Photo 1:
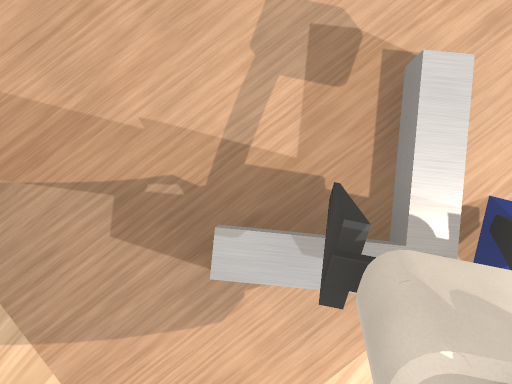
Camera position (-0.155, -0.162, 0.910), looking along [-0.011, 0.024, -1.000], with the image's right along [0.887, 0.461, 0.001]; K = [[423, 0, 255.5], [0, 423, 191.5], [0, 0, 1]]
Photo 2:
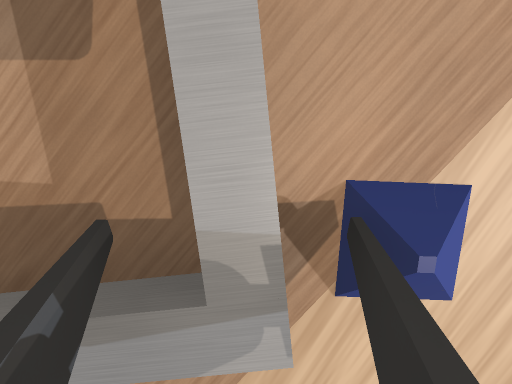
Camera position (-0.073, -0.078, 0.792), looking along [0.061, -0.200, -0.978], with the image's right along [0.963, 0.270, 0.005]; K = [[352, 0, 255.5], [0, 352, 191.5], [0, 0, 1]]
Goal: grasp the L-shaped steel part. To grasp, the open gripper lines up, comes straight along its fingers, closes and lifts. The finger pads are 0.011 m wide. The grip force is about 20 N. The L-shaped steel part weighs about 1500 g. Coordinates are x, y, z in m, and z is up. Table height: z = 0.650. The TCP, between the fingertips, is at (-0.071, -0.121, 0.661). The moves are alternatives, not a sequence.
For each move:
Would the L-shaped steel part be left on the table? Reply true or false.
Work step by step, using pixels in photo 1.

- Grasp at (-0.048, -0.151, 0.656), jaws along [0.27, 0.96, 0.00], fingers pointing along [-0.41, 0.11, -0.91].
Open fingertips: (370, 326) and (476, 212)
Their height above the table: 0.006 m
Way in: clear.
The fingers overlap it by 0.027 m from their tips.
They meet a corner or a slope.
That's too steep for friction to hold.
Answer: true

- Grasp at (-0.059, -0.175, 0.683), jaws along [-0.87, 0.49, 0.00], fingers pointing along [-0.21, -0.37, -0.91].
Open fingertips: (357, 233) and (453, 381)
Their height above the table: 0.033 m
Way in: clear.
Between the pads: nothing. They close 0.002 m short of it.
Answer: true
